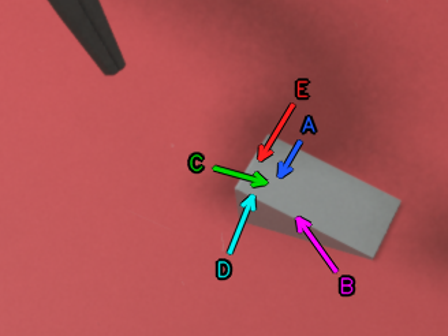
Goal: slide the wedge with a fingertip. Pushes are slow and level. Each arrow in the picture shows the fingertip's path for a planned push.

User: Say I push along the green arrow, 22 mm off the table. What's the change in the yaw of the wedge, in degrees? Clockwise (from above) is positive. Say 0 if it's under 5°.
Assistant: 0
